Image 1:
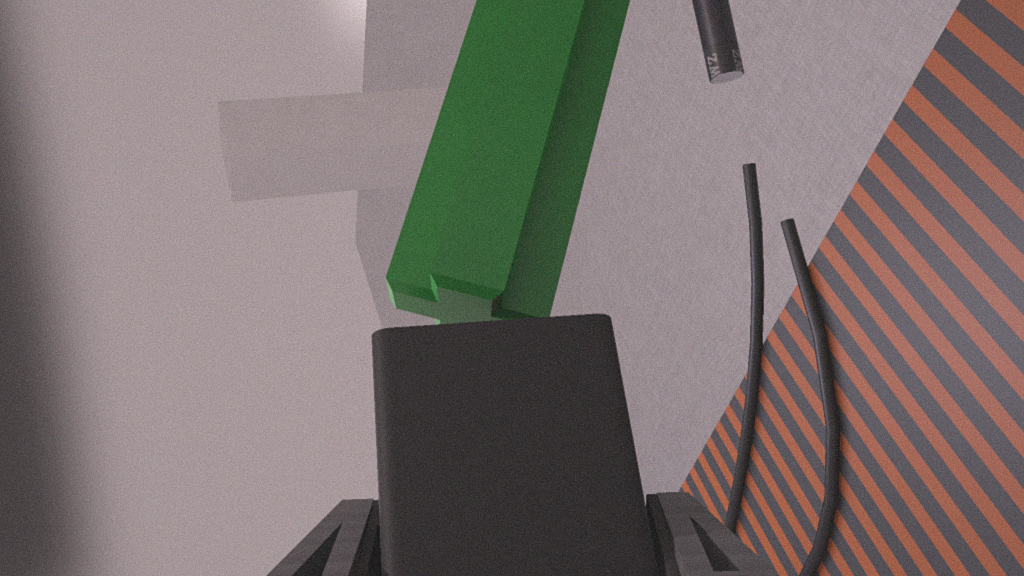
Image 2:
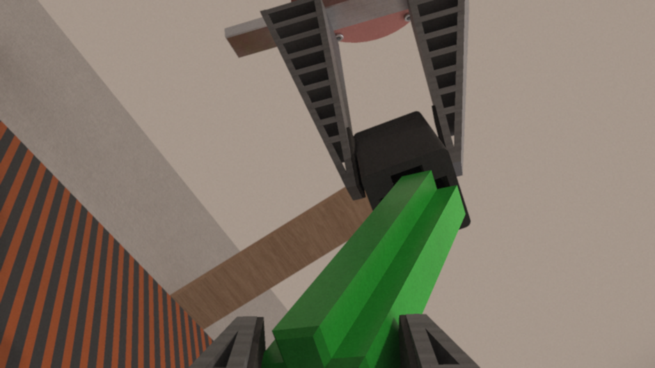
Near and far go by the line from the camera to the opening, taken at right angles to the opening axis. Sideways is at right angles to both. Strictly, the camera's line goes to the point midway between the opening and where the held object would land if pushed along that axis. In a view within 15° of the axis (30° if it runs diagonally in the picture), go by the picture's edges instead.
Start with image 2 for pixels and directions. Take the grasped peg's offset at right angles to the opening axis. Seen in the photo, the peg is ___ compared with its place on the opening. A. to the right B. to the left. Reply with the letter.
A
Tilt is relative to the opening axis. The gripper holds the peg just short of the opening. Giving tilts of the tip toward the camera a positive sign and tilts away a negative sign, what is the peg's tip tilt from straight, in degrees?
-10°
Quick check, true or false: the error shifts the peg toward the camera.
True
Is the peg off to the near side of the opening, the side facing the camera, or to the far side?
near
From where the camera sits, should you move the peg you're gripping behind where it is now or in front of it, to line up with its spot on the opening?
Behind
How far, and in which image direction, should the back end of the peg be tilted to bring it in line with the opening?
19° to the right
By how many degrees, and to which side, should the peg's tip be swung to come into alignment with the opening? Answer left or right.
19 degrees, left
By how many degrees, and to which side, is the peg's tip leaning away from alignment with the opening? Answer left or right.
19 degrees, right
